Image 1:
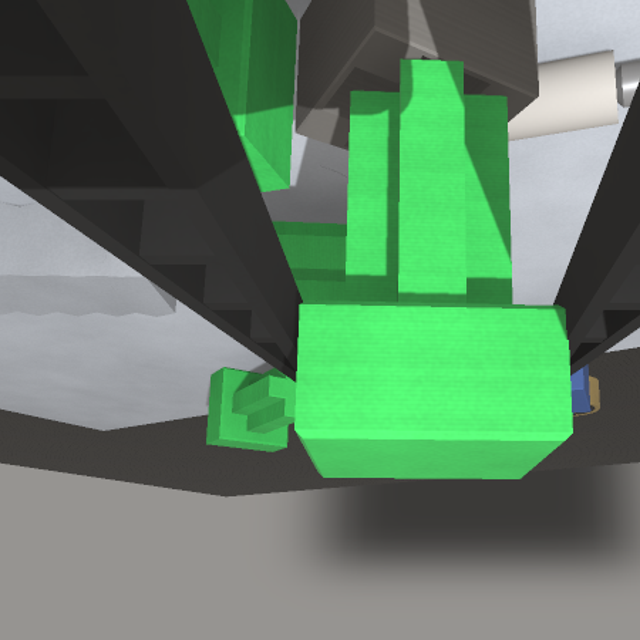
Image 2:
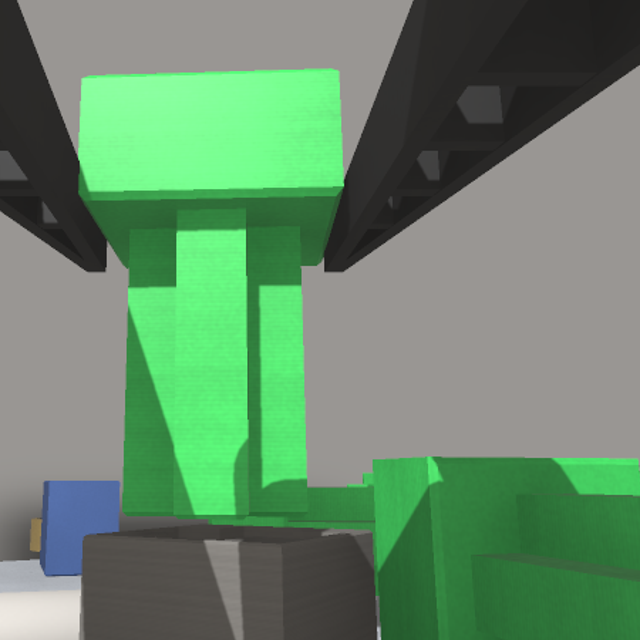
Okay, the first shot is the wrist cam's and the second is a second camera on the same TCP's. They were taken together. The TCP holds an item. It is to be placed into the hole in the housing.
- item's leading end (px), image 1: (427, 108)
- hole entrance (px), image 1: (412, 116)
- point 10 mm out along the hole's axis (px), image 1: (412, 164)
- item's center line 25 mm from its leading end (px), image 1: (427, 238)
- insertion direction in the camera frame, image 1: [0.00, -0.97, 0.23]
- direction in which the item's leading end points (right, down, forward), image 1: [0.00, -0.97, 0.23]
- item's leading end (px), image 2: (216, 515)
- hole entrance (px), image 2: (234, 532)
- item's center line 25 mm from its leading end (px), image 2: (216, 350)
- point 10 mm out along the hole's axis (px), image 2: (233, 467)
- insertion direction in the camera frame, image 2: [0.00, 0.97, -0.23]
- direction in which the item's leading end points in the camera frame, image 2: [0.00, 0.97, -0.23]
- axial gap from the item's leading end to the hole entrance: 2.9 mm
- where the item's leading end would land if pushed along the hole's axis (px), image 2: (216, 535)
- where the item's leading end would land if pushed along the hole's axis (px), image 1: (427, 94)
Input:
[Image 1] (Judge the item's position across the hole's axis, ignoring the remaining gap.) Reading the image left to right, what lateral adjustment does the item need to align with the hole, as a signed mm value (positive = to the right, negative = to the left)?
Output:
-2.8 mm
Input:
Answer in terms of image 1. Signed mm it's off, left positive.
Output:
-2.8 mm
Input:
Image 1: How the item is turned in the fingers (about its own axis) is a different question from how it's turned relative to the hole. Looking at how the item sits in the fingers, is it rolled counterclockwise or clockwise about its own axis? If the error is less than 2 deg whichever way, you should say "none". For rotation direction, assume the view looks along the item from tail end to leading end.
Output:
clockwise
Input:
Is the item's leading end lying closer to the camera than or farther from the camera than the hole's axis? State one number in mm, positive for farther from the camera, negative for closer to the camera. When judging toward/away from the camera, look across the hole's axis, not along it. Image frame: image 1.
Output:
-6.5
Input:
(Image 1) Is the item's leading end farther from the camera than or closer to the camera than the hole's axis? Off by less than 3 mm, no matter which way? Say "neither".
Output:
closer
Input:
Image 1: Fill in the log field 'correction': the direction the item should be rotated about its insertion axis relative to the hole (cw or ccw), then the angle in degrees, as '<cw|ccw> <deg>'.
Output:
cw 28.3
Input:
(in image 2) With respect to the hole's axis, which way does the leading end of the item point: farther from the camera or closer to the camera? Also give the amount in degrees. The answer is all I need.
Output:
0.0 deg
